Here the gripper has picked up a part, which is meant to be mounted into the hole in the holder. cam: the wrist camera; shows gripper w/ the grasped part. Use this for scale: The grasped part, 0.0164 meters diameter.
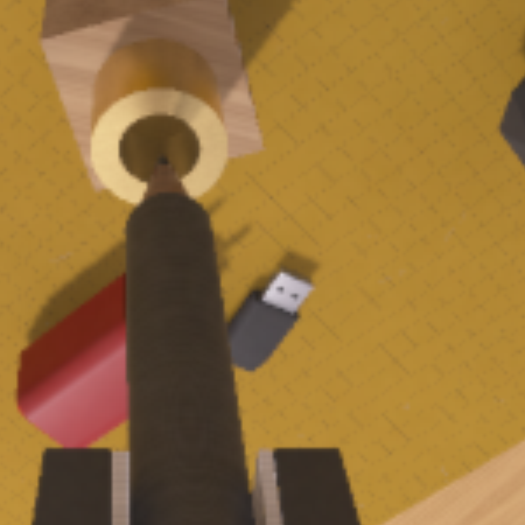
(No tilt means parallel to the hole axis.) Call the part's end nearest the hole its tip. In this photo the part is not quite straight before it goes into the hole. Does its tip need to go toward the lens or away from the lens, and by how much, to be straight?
Toward the lens, 6°
